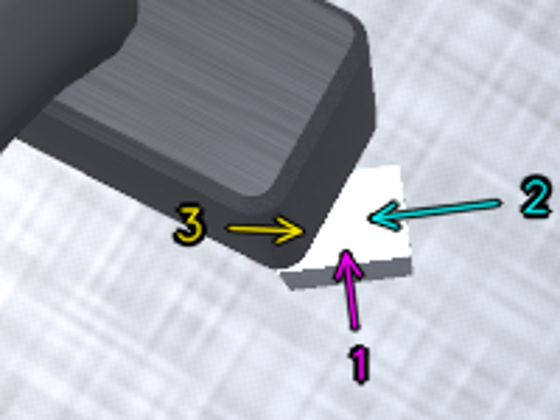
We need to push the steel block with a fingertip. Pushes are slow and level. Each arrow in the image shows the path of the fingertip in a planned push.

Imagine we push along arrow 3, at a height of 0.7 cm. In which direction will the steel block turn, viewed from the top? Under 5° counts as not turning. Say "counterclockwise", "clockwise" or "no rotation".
no rotation

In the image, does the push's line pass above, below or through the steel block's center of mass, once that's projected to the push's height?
Through it

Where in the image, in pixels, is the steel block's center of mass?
(342, 230)

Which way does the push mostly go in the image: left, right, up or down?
right

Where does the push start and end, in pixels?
From (229, 228) to (300, 231)
